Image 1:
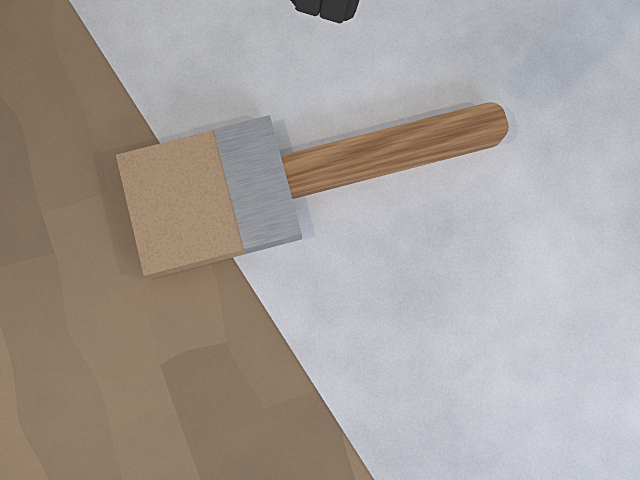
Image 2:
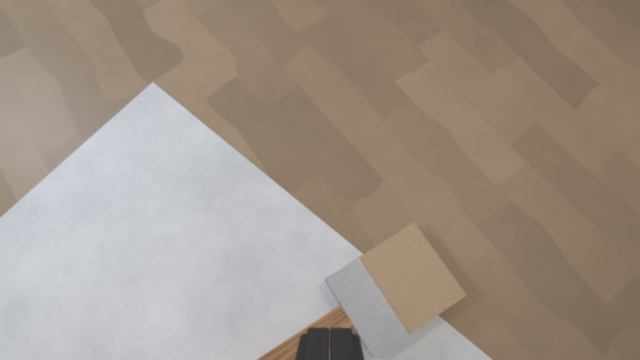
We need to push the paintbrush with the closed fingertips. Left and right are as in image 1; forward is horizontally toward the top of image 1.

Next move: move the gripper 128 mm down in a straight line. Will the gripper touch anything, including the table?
No.
